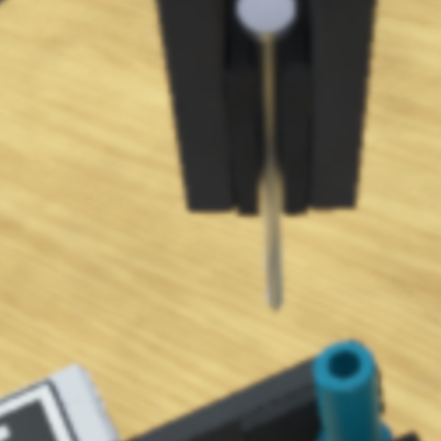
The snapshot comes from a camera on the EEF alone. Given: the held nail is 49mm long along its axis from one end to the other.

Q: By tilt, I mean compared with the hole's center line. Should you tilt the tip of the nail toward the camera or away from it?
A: toward

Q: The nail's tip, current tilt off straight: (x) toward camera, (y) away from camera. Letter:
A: y

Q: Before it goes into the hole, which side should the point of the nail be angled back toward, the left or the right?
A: It should be angled back toward the right.

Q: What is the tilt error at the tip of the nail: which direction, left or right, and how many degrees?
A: Left, 5°

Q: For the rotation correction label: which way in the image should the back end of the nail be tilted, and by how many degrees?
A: Left, 5°

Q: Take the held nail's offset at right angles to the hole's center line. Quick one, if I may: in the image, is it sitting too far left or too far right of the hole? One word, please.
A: left

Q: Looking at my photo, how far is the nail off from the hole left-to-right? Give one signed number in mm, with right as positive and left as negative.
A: -7.3 mm

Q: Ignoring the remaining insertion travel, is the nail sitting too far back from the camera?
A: Yes.
